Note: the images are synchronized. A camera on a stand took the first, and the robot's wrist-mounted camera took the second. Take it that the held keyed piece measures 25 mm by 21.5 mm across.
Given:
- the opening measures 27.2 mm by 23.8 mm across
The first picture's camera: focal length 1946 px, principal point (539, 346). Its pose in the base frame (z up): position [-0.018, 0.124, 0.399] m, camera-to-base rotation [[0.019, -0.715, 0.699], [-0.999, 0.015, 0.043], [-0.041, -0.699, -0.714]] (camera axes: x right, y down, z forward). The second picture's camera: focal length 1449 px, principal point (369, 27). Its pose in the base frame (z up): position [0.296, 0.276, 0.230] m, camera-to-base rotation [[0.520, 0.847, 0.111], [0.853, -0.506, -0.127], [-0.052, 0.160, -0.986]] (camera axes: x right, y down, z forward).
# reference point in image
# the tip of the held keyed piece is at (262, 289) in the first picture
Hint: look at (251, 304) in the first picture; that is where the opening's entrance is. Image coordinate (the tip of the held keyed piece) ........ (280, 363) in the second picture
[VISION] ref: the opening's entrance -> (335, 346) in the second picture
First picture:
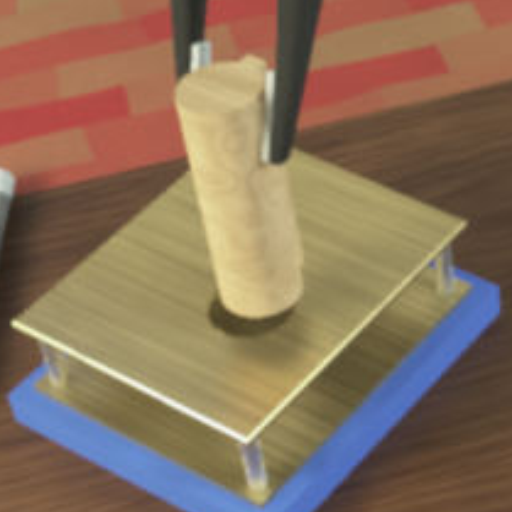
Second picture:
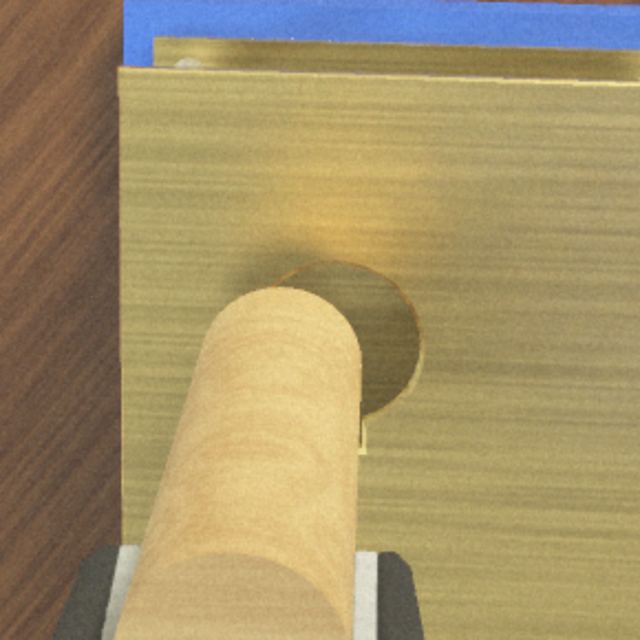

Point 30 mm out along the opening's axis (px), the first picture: (234, 220)
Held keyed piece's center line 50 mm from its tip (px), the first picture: (229, 136)
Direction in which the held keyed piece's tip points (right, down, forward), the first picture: [0.06, 0.73, 0.68]
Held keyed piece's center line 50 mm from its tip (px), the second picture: (246, 571)
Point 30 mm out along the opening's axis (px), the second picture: (317, 441)
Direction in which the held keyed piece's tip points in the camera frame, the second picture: [0.01, -0.19, 0.98]
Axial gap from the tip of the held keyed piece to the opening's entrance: 9.8 mm
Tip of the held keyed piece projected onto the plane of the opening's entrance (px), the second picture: (288, 336)
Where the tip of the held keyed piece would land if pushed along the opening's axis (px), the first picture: (267, 315)
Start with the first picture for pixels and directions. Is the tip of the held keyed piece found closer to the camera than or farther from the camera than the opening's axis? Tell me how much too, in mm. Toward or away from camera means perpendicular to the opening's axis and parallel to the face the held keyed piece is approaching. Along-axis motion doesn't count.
Closer, 5.7 mm
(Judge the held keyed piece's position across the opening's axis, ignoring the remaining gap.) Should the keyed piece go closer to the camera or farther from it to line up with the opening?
Farther
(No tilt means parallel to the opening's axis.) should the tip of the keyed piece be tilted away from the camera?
yes
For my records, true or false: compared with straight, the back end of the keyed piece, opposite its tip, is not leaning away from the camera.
False
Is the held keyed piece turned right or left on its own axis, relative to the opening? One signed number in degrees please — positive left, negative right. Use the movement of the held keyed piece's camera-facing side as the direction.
0
